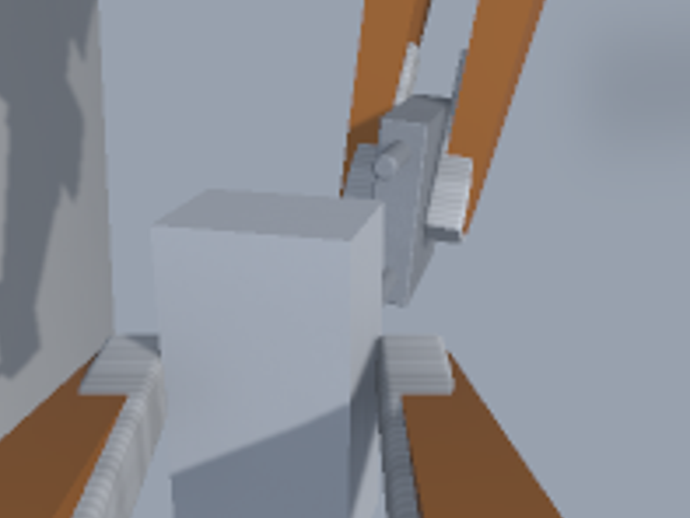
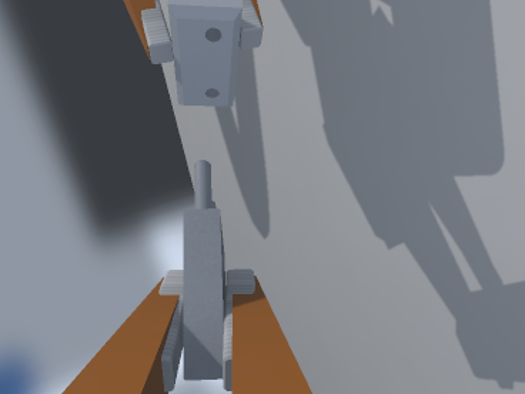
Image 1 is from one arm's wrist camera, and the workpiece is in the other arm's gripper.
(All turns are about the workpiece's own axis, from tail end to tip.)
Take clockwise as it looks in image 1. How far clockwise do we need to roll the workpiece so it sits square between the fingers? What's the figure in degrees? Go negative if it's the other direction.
0
